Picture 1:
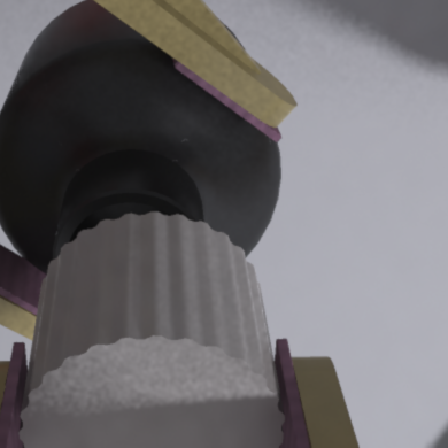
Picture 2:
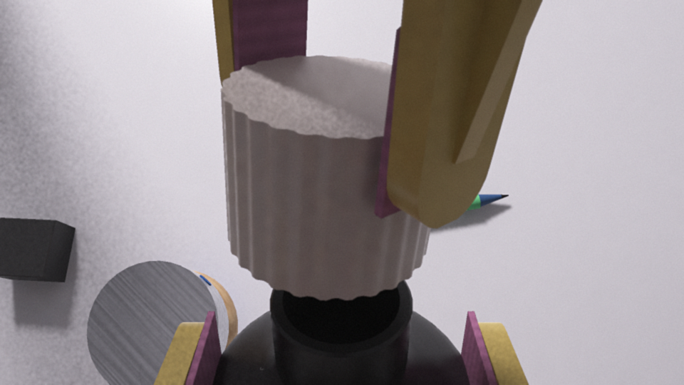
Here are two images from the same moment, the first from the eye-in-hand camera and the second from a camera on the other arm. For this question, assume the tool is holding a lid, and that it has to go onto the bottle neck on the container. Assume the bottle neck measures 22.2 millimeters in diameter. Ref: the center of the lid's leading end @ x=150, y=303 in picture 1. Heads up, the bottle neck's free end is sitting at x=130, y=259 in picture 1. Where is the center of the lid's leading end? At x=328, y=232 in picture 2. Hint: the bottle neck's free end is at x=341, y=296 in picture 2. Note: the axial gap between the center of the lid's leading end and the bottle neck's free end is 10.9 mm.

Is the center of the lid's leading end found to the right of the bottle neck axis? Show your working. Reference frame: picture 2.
Leading end at x=328, y=232, bottle neck at x=341, y=296
Gap along the axis ≈ 10.9 mm
Pushed straight on, it lands at x=329, y=286
Its miss has a component of 11.8 px to the left
Scale that way ≈ 6.38 px/mm
Offset = 11.8 / 6.38 = 1.8 mm
Answer: no
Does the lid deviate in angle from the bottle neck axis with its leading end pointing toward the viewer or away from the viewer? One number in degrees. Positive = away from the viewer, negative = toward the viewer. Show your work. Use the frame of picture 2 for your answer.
If it were straight, the lid would be seen about 51° from end-on
It's seen about 55° from end-on
Its back end leans 55 - 51 = 4° away from the viewer, so its leading end points toward the viewer
Answer: -4
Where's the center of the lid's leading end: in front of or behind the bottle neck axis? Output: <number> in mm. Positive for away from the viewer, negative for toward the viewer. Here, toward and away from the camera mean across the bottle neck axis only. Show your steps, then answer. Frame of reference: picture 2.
Picture 2: leading end at x=328, y=232, bottle neck at x=341, y=296
Picture 1: leading end at x=150, y=303, bottle neck at x=130, y=259
Let g be the gap along the axis, d the offset away from picture 2's camera, and s the offset to the right in picture 2
s ≈ -1.9 mm
In picture 2 it looks 9.2 mm out along the axis: 0.69 g + 0.72 d + 0.01 s = 9.2
In picture 1 it looks 3.0 mm across the axis (right is positive): 0.82 d - 0.57 s = 3.0
Solving: g = 10.9 mm, d = 2.3 mm
Answer: 2.3
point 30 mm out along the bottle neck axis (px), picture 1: x=123, y=403
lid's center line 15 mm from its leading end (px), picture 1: x=151, y=388
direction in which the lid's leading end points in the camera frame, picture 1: [-0.02, -0.49, 0.87]
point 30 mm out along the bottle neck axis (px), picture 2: x=341, y=123
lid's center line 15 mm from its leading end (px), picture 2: x=334, y=139
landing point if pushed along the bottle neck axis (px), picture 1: x=151, y=258
